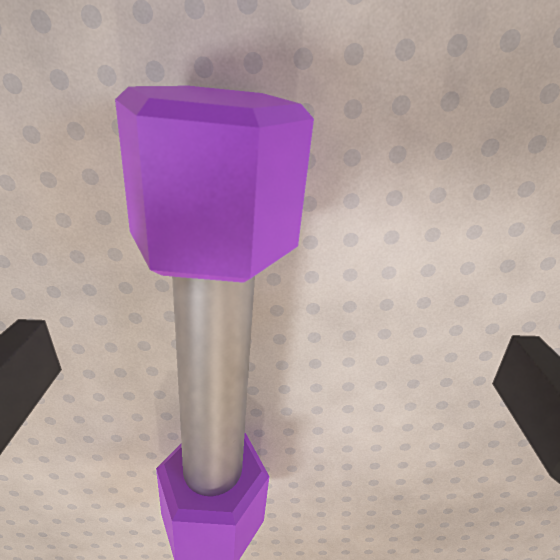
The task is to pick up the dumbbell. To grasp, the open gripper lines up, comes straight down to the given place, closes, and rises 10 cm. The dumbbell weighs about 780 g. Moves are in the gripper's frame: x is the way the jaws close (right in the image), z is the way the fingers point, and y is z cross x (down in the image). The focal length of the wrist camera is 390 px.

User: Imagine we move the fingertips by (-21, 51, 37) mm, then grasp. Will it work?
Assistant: Yes

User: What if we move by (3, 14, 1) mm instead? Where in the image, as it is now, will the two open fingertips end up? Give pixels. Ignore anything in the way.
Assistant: (82, 390) and (493, 403)

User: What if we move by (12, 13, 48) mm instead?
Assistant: (170, 287) and (457, 296)

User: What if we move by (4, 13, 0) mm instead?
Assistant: (83, 390) and (498, 403)

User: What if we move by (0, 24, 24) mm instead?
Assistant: (114, 357) and (438, 367)
